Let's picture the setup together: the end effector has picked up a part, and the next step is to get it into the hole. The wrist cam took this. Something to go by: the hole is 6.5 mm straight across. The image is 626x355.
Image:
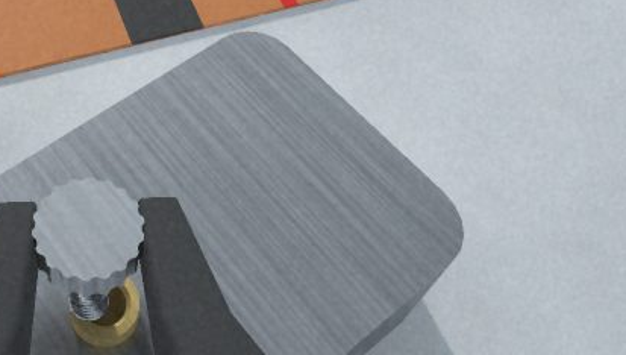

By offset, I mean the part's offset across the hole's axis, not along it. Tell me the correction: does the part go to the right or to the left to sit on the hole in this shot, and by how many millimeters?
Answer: To the right, 2.3 millimeters
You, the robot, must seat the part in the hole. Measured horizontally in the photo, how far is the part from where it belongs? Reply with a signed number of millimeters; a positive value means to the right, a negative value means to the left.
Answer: -2.3 mm
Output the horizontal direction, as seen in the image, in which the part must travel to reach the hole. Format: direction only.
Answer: right
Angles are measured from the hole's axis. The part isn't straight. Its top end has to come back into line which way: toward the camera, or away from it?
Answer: toward
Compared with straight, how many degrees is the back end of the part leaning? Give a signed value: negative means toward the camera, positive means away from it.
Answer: +5°
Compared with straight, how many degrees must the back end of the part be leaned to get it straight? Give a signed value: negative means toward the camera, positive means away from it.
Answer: -5°
